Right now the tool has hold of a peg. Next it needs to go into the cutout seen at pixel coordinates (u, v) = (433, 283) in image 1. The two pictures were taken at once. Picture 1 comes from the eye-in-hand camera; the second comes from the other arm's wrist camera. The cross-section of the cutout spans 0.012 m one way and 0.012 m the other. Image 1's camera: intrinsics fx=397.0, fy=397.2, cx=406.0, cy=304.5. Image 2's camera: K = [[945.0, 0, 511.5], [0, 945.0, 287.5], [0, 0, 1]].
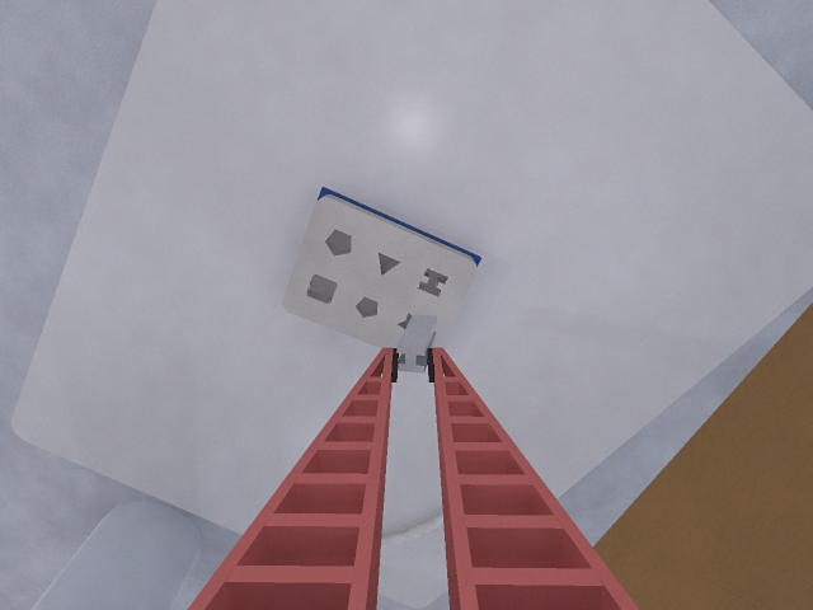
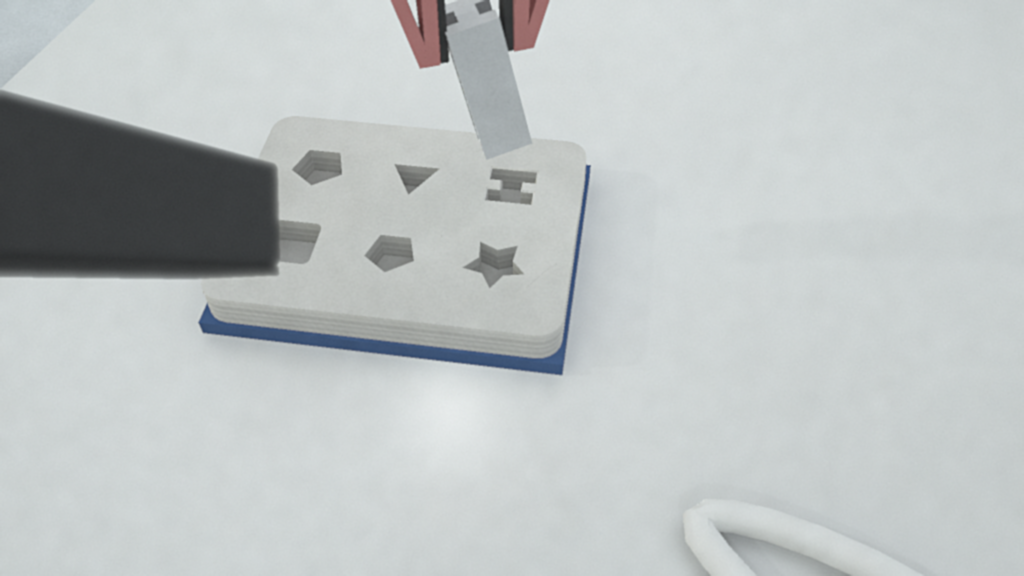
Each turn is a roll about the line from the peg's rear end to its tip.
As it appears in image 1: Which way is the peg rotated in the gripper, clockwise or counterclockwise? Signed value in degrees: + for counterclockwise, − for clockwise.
0
